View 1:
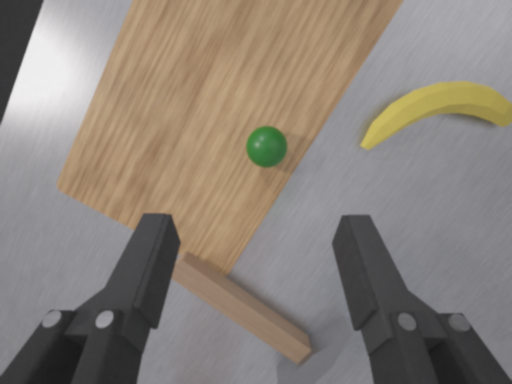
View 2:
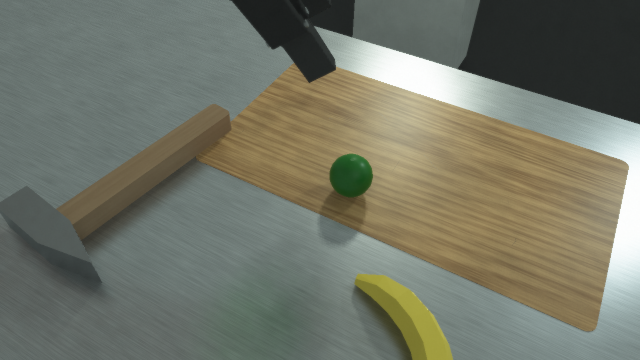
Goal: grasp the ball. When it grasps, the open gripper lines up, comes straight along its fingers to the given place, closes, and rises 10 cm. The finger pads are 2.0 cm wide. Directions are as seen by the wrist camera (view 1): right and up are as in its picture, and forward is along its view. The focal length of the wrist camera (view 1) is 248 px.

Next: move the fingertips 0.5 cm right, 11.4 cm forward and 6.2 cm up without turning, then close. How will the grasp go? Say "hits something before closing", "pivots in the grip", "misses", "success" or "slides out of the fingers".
success

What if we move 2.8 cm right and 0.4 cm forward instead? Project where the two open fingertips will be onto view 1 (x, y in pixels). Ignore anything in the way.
(239, 227) and (393, 228)

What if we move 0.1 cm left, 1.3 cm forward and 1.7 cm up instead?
(182, 190) and (325, 191)

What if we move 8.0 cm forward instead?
(210, 213) and (302, 213)

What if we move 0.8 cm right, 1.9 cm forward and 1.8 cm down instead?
(204, 257) and (339, 258)

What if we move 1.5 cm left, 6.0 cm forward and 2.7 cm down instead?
(183, 254) and (286, 255)

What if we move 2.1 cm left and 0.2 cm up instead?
(130, 224) and (289, 225)

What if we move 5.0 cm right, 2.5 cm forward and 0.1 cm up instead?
(282, 219) and (412, 220)

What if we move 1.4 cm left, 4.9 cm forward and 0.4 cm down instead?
(178, 222) and (288, 223)
